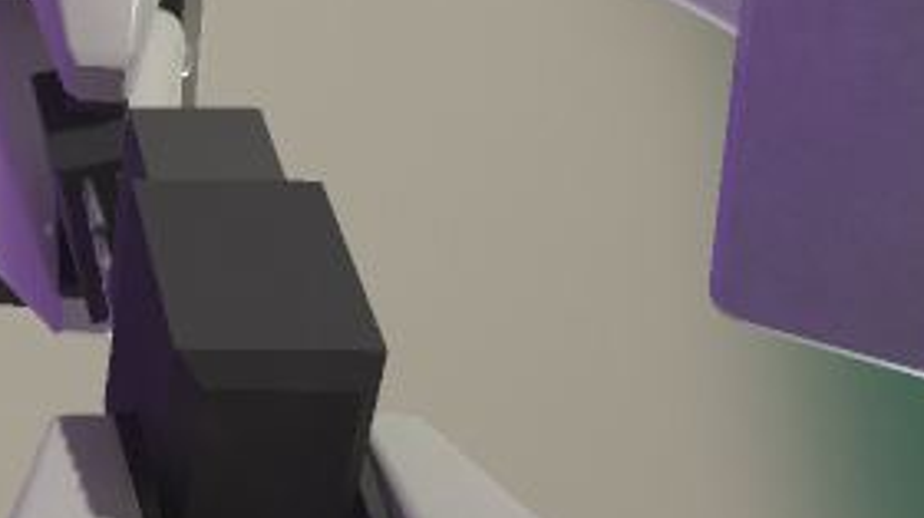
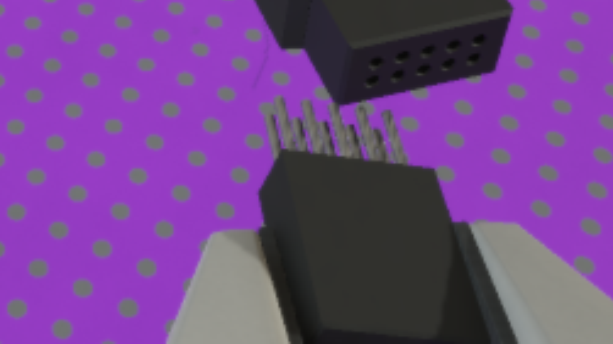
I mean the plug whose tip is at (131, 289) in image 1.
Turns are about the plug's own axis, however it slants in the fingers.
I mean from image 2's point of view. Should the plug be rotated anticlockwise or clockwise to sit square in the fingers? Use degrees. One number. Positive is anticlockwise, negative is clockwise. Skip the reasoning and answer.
14

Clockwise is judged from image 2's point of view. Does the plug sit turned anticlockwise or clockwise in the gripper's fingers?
clockwise

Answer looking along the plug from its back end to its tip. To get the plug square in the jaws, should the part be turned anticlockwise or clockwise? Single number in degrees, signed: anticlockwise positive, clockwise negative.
14

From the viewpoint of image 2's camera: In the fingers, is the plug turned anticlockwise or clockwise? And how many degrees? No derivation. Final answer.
clockwise, 14°
